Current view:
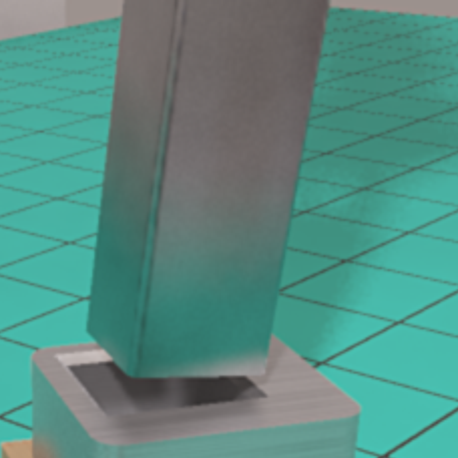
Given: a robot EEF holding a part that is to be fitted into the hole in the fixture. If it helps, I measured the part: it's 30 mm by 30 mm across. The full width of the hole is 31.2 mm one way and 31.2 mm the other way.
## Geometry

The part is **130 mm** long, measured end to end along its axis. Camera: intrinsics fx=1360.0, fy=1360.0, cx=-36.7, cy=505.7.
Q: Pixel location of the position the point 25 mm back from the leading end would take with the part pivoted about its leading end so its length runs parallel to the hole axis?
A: (177, 234)
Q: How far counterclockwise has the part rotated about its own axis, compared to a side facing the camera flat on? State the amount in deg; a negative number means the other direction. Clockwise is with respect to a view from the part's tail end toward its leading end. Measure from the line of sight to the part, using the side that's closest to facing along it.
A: +24
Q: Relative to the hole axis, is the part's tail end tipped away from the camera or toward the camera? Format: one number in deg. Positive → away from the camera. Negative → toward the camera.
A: +2
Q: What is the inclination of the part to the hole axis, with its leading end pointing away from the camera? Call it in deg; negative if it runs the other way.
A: -2
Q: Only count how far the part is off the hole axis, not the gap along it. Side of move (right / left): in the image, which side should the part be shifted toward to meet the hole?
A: Left
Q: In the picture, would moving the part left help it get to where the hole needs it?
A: Yes
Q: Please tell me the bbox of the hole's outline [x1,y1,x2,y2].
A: [66, 342, 256, 411]
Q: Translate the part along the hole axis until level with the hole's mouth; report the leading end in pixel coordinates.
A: (171, 375)
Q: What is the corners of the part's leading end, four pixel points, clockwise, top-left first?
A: (83, 328), (211, 326), (268, 375), (129, 377)
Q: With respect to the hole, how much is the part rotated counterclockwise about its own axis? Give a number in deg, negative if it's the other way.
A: +1
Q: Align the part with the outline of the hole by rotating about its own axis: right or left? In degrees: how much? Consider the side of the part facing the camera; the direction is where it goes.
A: 1 deg left
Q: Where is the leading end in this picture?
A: (172, 350)
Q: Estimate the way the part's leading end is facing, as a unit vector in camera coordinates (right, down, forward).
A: [-0.07, 0.90, 0.44]
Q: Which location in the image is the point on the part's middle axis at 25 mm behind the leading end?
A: (189, 233)
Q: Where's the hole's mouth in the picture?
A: (157, 375)
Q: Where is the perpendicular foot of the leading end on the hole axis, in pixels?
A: (158, 350)
